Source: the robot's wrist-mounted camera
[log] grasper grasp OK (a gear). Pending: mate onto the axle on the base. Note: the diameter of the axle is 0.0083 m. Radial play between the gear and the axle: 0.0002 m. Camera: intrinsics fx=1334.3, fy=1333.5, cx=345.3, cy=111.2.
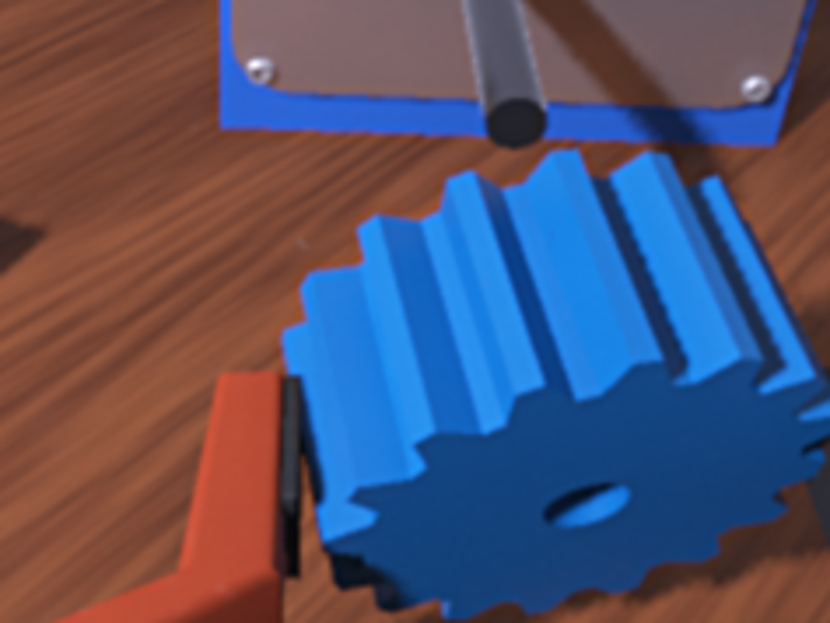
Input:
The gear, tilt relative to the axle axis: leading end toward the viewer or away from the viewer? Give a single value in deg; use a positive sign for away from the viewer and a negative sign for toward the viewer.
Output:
-16
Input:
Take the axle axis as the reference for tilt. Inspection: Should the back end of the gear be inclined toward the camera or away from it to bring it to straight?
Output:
The back end should be inclined 16° toward the camera.
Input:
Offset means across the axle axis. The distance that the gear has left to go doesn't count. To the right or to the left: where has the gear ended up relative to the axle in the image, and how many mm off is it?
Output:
To the left, 4 mm
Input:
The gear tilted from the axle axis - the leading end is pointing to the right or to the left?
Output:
left
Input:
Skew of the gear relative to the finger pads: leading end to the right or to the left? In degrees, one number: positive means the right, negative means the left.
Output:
-10
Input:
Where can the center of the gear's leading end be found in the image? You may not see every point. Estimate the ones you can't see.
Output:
(518, 307)
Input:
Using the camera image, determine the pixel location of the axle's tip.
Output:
(516, 124)
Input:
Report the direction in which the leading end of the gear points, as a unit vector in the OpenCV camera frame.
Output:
[-0.19, -0.73, 0.66]
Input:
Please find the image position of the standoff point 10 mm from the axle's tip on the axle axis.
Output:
(526, 170)
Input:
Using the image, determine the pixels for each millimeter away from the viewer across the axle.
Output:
6.3
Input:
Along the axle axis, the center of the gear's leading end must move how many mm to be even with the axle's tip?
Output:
35 mm
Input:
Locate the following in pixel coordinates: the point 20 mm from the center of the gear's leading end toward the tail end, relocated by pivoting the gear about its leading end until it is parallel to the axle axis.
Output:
(543, 450)
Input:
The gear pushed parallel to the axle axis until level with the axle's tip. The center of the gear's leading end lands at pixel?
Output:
(486, 122)
